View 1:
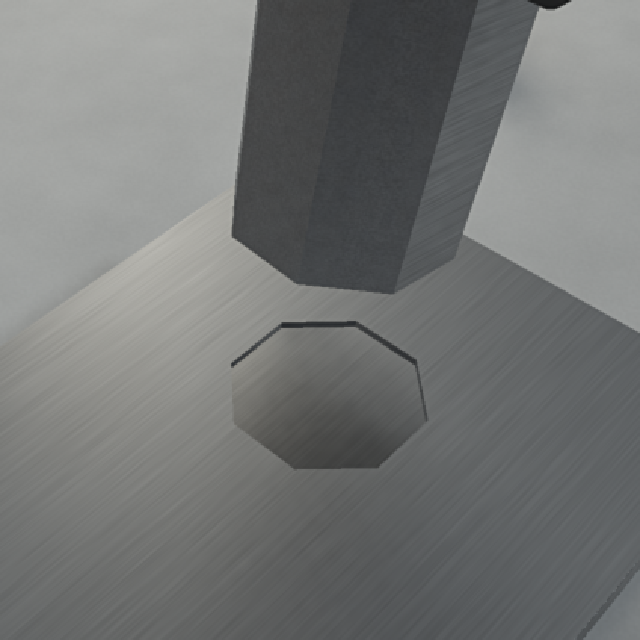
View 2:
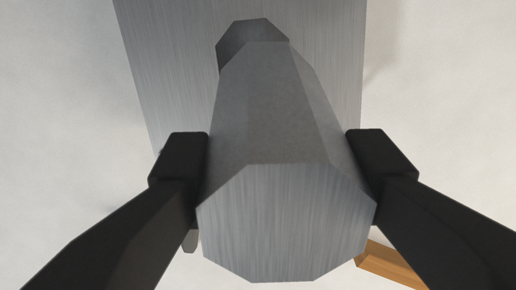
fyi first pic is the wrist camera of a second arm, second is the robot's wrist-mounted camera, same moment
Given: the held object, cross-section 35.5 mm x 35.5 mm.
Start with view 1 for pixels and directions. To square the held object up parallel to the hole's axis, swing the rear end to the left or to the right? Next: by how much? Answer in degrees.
4 deg left
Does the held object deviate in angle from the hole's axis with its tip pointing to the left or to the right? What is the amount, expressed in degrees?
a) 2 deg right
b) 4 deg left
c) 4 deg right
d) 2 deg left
b
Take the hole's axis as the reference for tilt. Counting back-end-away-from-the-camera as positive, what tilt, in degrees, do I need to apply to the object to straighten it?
-6 degrees
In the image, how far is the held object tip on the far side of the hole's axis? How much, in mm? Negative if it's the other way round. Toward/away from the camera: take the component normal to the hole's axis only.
6.1
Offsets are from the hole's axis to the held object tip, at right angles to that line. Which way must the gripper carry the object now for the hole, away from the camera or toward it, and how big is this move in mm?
Toward the camera, 6.1 mm.
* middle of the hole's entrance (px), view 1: (327, 390)
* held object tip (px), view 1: (341, 220)
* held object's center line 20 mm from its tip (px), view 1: (366, 106)
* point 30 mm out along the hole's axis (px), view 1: (344, 274)
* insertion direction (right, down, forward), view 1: [0.02, 0.59, 0.81]
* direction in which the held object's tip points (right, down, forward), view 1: [-0.07, 0.65, 0.75]
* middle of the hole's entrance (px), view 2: (253, 58)
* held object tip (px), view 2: (267, 86)
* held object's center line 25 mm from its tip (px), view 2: (270, 117)
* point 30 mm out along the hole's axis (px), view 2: (253, 74)
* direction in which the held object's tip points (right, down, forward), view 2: [-0.03, -0.56, 0.83]
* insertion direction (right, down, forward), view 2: [-0.02, -0.45, 0.89]
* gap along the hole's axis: 36.0 mm
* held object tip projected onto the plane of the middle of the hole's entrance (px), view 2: (263, 65)
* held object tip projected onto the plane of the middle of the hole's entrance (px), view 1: (321, 365)
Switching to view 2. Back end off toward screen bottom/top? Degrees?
Toward screen bottom, 7°
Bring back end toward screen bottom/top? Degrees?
Toward screen top, 7°
